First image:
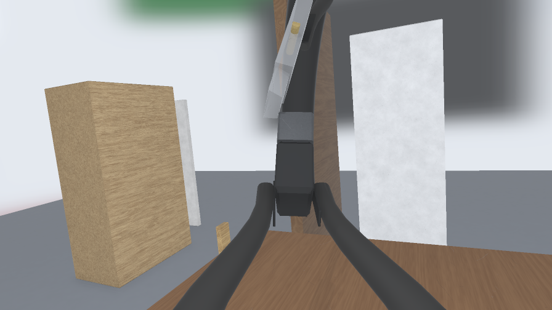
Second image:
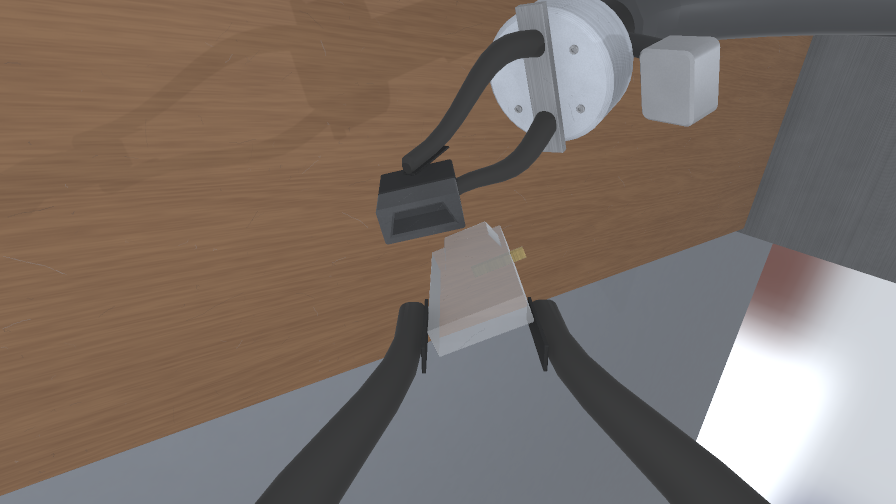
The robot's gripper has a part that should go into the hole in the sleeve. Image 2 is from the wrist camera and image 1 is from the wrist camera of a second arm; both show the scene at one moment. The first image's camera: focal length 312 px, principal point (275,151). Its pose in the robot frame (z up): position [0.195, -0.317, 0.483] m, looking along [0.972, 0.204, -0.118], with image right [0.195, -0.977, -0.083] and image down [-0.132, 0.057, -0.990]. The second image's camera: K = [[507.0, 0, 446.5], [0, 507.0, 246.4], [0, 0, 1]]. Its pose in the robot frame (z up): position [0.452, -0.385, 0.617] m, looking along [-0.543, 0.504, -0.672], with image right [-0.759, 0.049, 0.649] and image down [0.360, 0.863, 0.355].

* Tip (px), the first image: (272,106)
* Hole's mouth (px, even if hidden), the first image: (295,131)
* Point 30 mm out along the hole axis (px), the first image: (296,85)
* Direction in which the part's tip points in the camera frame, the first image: [-0.24, 0.84, -0.49]
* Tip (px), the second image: (468,236)
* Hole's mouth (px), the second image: (421,219)
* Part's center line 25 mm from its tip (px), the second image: (471,259)
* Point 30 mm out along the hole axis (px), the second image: (422,259)
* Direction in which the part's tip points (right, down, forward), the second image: [-0.01, -0.34, 0.94]
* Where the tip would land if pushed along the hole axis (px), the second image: (467,233)
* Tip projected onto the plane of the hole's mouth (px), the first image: (272,111)
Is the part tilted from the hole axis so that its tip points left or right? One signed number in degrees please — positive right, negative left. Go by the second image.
2.0
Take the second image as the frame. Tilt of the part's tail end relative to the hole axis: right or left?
Left
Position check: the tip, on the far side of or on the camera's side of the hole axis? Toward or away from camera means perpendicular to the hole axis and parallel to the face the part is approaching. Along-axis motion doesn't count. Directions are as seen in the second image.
Far side
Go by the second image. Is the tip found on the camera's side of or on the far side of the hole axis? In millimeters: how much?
8.7 mm to the far side
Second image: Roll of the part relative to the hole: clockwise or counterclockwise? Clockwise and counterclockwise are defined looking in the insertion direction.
Counterclockwise
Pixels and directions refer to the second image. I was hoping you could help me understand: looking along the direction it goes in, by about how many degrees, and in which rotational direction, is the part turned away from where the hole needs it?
10.6° counterclockwise
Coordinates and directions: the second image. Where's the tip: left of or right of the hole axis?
Right
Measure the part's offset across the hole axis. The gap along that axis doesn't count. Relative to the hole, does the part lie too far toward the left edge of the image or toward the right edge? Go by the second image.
It lies too far toward the right edge.
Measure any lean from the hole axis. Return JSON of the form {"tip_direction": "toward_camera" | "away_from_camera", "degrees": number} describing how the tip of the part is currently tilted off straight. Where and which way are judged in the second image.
{"tip_direction": "away_from_camera", "degrees": 10.5}
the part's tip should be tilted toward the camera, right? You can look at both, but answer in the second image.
yes
